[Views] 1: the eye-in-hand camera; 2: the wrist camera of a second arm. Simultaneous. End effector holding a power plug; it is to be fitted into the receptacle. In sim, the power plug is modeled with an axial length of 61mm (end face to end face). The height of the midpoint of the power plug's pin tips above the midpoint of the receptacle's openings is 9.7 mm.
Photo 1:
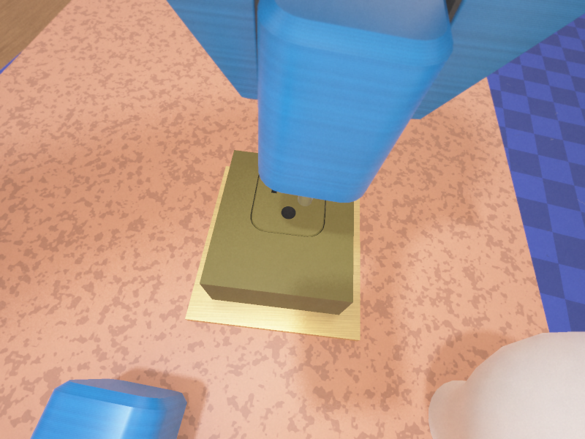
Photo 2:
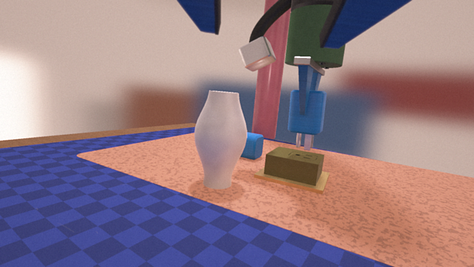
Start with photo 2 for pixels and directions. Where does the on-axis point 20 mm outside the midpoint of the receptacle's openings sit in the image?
[305, 138]
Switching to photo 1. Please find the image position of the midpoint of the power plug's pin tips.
[306, 186]
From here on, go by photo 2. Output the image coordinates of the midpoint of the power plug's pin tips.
[303, 148]
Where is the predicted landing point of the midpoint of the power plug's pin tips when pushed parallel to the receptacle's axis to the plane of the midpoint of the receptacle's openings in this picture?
[302, 156]
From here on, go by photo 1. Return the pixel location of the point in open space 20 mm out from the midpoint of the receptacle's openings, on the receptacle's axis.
[293, 165]
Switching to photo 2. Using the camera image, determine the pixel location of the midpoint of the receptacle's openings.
[303, 155]
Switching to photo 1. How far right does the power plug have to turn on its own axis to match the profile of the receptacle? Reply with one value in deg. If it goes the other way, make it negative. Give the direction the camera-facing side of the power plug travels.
+1
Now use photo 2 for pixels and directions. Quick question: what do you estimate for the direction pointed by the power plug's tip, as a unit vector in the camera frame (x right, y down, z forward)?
[-0.04, 0.98, 0.20]
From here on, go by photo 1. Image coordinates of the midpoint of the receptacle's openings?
[290, 198]
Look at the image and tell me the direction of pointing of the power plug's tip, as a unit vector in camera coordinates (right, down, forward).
[-0.10, 0.44, 0.89]
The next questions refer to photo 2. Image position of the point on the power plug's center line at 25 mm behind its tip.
[305, 125]
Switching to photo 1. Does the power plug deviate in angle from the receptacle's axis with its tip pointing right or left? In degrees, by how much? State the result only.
2° left
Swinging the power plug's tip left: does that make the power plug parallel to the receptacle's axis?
No
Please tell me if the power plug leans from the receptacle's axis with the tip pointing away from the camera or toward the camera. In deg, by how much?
1° away
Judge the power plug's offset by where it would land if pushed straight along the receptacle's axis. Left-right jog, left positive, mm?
5.1 mm
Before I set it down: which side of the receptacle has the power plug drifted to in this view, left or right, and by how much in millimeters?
Right, 5.1 millimeters
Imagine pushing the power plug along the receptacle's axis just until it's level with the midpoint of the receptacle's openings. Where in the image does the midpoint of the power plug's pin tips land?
[303, 200]
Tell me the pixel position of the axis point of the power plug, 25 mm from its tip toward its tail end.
[320, 135]
